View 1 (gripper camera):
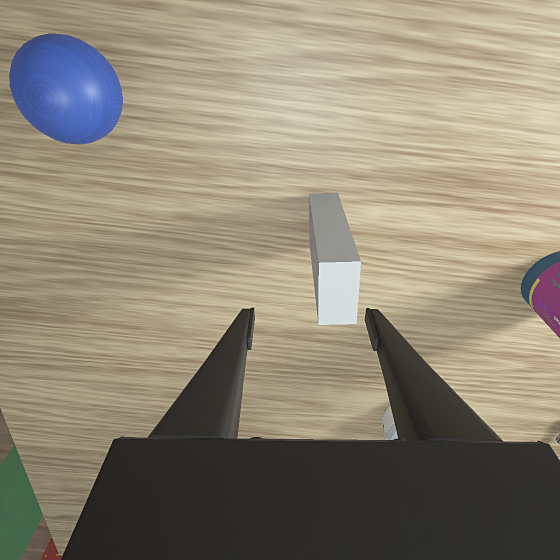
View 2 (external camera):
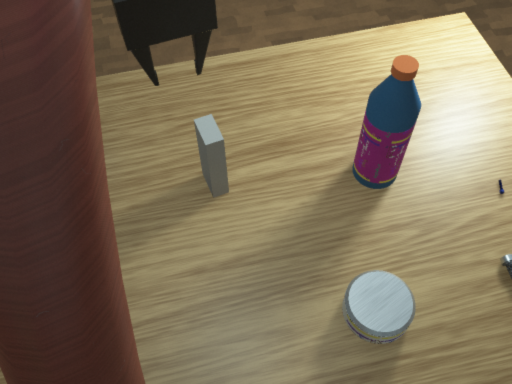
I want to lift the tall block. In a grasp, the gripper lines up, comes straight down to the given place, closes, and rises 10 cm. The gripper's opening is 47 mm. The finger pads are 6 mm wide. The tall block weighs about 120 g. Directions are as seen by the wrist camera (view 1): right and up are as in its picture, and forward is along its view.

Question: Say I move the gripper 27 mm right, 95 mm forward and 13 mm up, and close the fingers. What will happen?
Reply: It's held firmly, and lifts cleanly.

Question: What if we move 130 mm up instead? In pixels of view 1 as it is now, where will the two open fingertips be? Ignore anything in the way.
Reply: (254, 9) and (365, 8)

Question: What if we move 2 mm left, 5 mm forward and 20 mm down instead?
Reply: (249, 357) and (356, 357)
